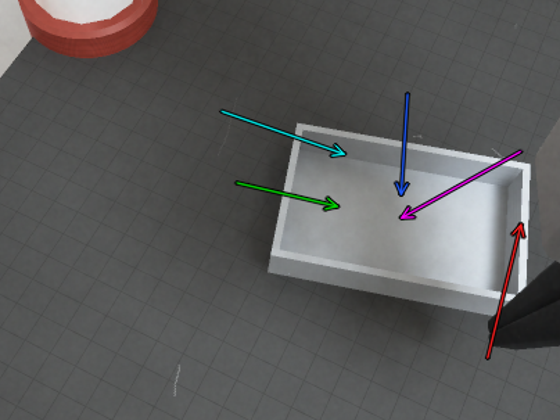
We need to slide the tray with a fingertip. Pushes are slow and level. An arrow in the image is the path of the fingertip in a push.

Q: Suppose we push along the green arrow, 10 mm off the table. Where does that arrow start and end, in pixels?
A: From (236, 182) to (337, 206)

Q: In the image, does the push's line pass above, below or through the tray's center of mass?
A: Through it

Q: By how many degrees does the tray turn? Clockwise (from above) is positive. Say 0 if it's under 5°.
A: 0
